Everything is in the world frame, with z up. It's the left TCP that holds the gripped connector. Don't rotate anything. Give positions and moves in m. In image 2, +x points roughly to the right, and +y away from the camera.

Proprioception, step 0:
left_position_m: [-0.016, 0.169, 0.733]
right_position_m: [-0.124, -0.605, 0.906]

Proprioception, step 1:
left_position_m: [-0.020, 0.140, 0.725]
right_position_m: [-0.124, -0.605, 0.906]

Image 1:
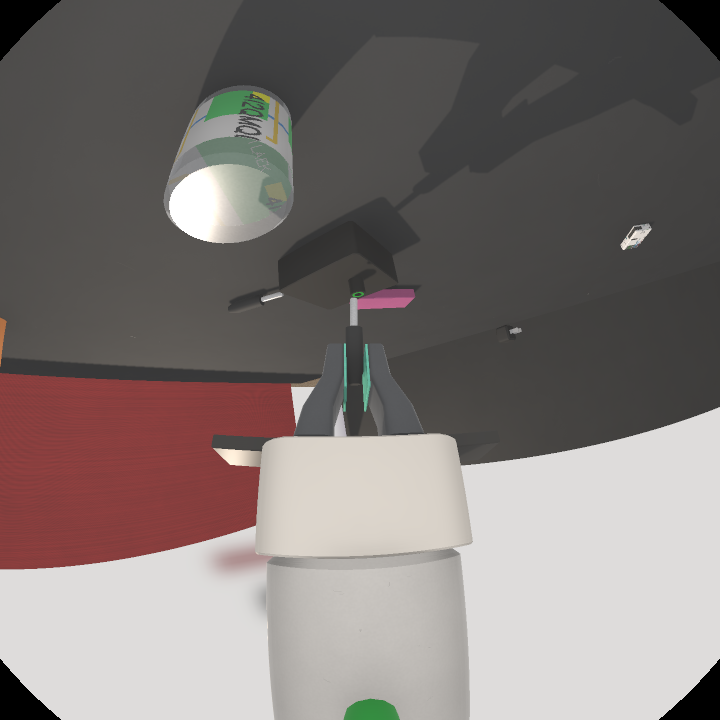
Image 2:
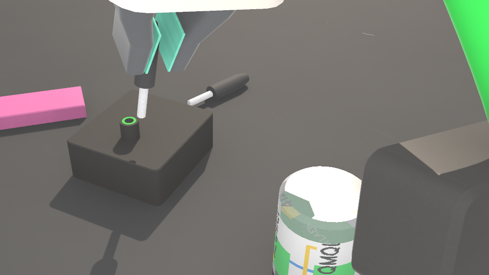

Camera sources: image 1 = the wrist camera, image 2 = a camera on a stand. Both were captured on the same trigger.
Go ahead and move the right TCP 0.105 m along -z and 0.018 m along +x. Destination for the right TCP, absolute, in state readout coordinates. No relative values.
[-0.106, -0.605, 0.801]
